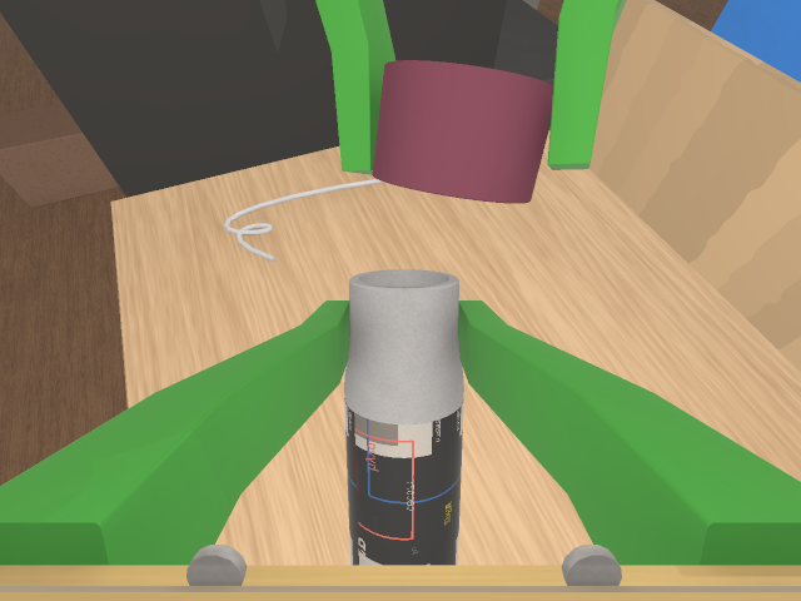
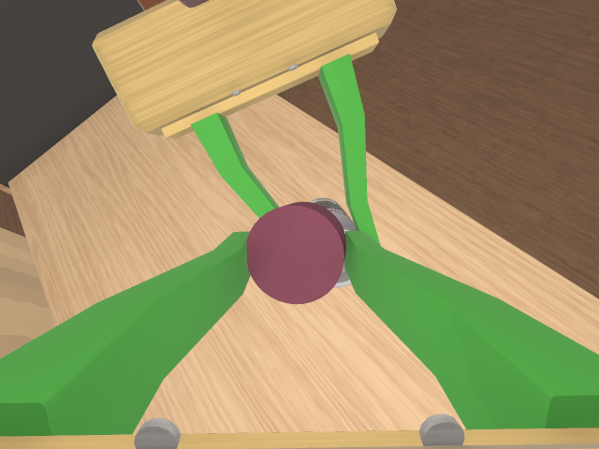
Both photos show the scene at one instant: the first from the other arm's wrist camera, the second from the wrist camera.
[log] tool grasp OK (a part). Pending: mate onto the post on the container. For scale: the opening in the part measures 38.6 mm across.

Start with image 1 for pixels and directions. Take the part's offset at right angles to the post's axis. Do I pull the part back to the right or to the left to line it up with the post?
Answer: left
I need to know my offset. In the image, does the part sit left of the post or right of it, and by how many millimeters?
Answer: Right of it, 14 mm
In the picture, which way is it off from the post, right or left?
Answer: right
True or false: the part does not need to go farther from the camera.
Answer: False
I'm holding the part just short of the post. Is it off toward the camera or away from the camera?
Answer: It's off toward the camera.
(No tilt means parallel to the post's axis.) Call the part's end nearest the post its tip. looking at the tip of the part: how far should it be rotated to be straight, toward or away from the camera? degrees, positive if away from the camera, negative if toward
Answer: -8.2°
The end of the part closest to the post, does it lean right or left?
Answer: It leans left.
